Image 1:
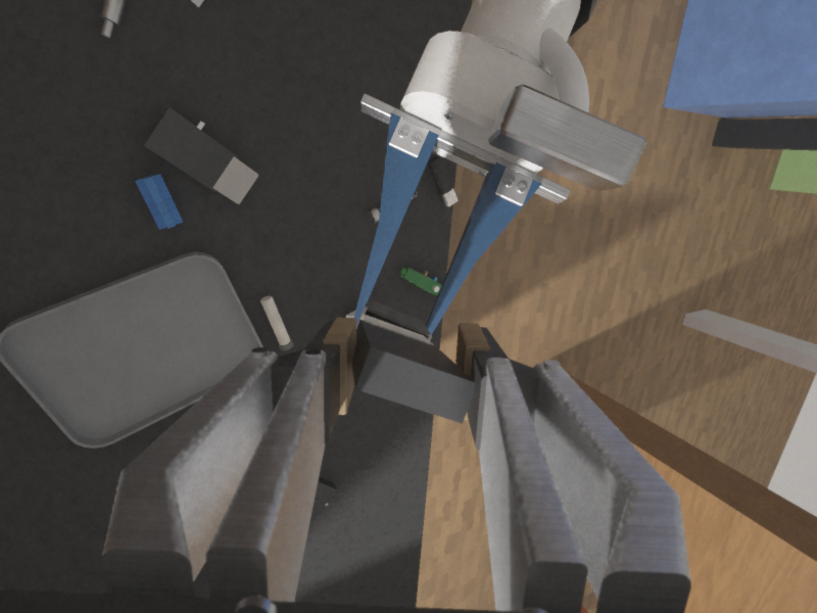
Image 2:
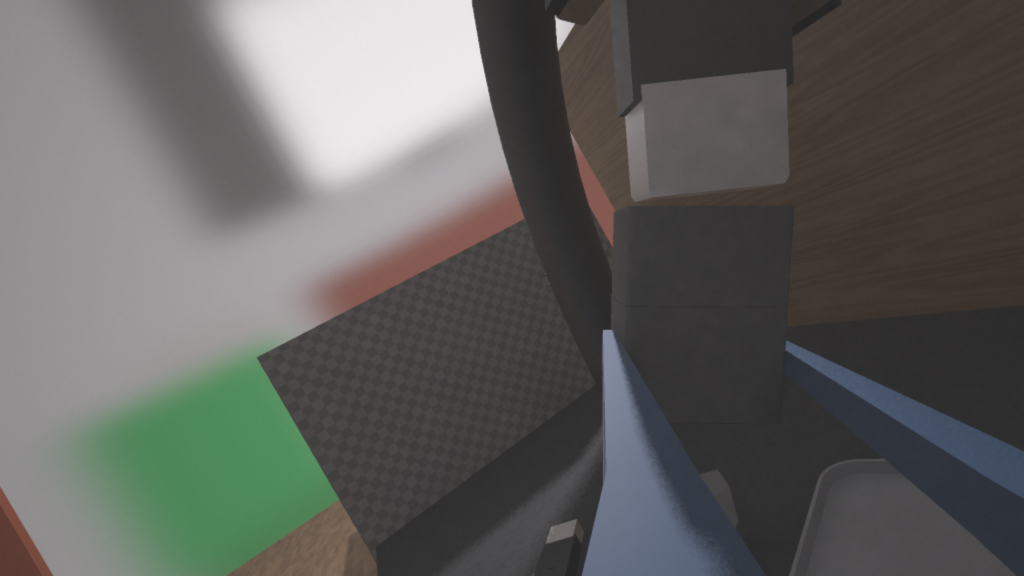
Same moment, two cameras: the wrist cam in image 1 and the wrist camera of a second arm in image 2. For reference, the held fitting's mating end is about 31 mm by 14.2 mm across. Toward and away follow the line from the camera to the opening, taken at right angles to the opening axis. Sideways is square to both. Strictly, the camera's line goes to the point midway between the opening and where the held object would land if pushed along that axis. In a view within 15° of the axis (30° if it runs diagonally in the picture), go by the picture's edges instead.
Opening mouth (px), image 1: (391, 338)
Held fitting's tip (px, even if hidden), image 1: (387, 338)
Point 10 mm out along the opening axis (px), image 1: (391, 342)
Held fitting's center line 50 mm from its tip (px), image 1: (403, 363)
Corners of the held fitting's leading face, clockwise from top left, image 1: (363, 314), (421, 335), (411, 361), (353, 341)
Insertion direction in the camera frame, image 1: [-0.05, -0.09, 0.99]
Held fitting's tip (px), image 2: (705, 193)
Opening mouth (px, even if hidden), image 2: (696, 209)
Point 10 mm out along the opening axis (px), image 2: (697, 166)
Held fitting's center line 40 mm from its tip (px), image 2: (695, 13)
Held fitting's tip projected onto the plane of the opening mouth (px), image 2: (704, 209)
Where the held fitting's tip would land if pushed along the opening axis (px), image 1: (387, 337)
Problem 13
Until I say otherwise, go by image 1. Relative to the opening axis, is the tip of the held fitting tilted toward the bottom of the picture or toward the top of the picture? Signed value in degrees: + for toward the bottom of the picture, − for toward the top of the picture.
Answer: -1
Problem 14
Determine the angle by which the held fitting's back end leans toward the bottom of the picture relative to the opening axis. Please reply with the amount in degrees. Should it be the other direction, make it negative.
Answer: 1
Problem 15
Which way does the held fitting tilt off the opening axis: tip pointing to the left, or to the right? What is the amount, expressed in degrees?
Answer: Left, 6 deg
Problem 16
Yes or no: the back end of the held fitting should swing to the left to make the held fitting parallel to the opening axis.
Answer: Yes
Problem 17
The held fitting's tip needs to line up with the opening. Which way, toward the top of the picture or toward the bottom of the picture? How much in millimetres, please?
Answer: Down, 1 mm
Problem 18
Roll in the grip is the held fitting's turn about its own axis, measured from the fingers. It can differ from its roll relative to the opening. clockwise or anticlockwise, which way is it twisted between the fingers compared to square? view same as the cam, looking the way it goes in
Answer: clockwise
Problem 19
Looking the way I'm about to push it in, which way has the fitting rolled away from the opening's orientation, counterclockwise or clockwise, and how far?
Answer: Counterclockwise, 3°.
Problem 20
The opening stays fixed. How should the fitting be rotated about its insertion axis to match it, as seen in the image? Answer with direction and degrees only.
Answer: clockwise 3 degrees
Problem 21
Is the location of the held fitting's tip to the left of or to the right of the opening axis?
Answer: Left
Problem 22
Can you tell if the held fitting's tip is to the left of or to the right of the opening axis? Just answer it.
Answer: Left
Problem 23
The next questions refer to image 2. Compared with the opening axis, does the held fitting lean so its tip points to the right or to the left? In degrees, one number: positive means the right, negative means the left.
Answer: 5
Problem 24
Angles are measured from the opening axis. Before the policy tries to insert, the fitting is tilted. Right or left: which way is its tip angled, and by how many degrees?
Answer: Right, 5 degrees
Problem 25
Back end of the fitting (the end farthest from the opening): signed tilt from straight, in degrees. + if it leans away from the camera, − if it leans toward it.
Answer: -4°
